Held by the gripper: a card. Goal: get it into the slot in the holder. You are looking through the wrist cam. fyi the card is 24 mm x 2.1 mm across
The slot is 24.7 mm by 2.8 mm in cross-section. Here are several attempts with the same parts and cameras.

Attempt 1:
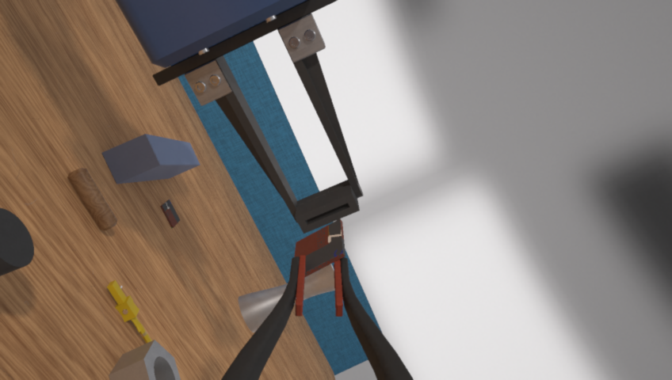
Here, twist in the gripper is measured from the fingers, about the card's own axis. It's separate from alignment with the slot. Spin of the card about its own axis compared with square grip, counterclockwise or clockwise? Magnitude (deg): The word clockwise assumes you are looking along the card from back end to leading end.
31.7° counterclockwise

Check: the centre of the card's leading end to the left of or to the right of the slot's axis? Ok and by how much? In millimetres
4.1 mm left

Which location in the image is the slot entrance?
x=327, y=214

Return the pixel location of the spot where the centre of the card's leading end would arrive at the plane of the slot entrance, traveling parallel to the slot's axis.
x=319, y=207

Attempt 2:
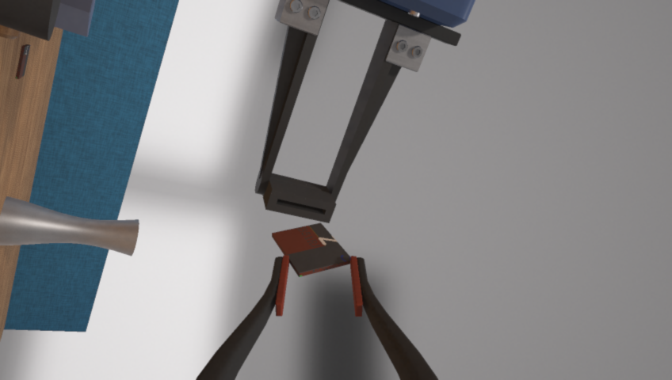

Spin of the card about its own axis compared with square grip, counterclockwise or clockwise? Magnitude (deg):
1.4° clockwise

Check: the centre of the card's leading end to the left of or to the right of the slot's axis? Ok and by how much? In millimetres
5.7 mm left

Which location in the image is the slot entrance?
x=301, y=207

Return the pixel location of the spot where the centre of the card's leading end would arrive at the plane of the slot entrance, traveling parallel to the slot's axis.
x=292, y=217

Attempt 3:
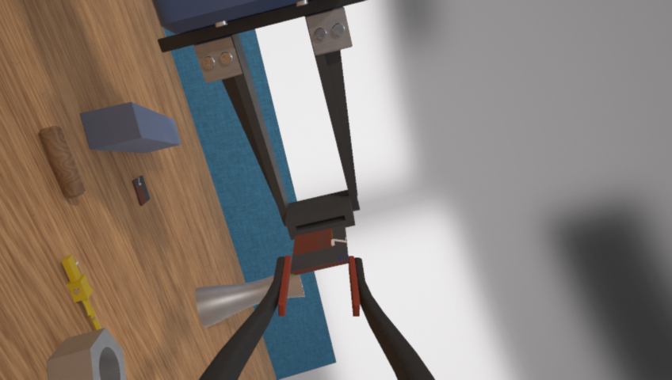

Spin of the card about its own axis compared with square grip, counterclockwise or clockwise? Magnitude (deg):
14.9° counterclockwise

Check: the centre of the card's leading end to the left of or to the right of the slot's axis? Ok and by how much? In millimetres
0.0 mm

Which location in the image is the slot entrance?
x=320, y=223

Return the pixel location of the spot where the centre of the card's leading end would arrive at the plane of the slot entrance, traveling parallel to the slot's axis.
x=320, y=223

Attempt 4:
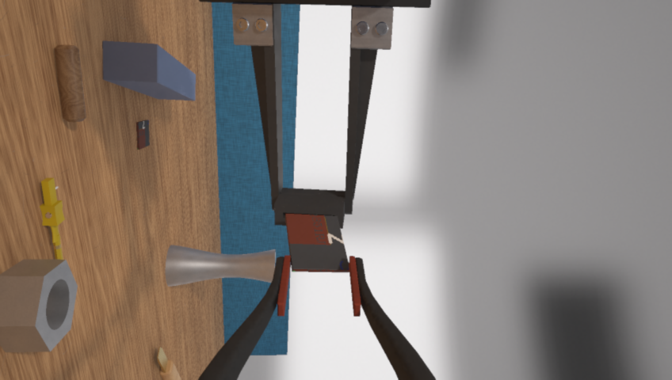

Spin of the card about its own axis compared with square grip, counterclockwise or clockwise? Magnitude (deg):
11.2° clockwise

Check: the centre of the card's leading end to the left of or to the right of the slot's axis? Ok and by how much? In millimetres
1.2 mm right

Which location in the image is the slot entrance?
x=308, y=216

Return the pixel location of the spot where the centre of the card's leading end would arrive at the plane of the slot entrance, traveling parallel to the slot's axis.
x=313, y=210

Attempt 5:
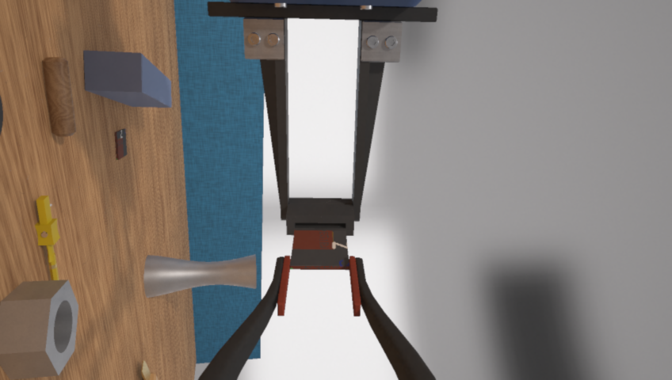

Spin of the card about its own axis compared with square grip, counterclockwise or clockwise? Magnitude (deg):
0.0°

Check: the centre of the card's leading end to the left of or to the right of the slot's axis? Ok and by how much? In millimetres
0.0 mm

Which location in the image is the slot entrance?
x=320, y=225

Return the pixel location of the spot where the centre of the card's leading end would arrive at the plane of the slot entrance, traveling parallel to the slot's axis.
x=320, y=225

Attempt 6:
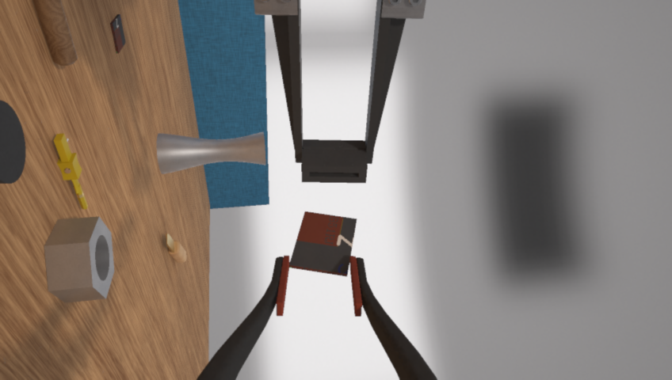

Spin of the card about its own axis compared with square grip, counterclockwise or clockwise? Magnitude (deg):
1.2° clockwise

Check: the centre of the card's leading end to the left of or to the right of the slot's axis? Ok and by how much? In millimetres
1.9 mm left

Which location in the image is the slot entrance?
x=334, y=174

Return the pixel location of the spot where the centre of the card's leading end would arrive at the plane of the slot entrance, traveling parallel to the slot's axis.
x=330, y=177

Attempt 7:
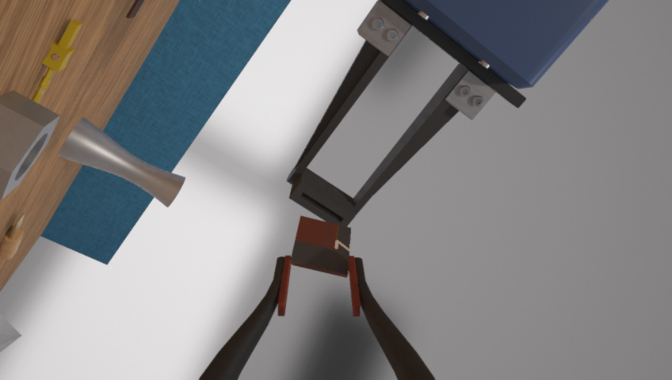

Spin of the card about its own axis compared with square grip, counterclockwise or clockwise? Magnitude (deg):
12.4° clockwise

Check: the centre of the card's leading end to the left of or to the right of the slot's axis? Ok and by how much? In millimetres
2.0 mm right

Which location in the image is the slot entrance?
x=322, y=207

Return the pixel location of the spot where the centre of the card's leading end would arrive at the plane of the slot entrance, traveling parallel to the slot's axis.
x=326, y=206

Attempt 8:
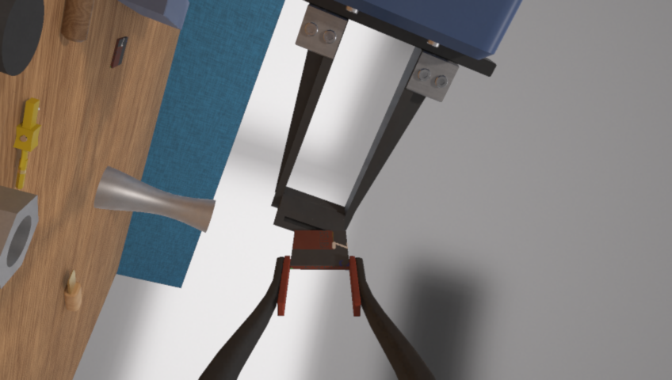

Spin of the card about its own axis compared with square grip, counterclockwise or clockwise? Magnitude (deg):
0.0°

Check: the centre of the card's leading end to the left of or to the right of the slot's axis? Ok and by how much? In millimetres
5.8 mm right

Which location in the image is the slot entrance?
x=308, y=226

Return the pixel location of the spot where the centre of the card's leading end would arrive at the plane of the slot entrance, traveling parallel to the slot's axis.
x=320, y=225
